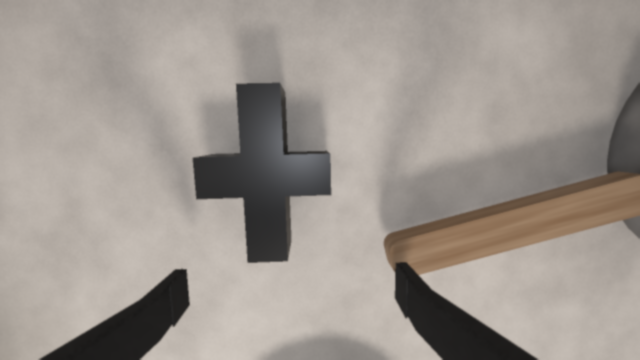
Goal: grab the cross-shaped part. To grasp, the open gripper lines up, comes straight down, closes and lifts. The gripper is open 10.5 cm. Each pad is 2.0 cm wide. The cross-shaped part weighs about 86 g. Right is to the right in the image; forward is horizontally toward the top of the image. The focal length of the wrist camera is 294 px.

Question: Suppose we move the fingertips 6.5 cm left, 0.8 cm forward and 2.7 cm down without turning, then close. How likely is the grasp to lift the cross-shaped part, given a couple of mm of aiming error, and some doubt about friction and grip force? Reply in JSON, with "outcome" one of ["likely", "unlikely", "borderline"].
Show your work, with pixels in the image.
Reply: Open fingertips: (94, 252) and (274, 247)
Their height above the table: 1.2 cm
Way in: a finger hits the cross-shaped part at (270, 261).
Answer: {"outcome": "unlikely"}
